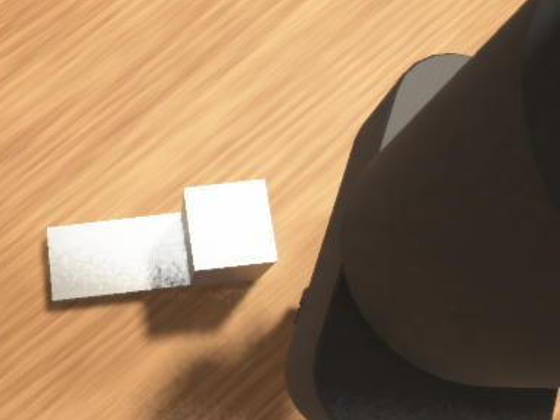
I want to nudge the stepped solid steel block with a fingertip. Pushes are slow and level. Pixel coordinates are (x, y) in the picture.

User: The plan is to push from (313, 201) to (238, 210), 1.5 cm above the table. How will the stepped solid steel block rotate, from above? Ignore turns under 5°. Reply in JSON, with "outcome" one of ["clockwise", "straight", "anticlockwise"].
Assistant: {"outcome": "anticlockwise"}
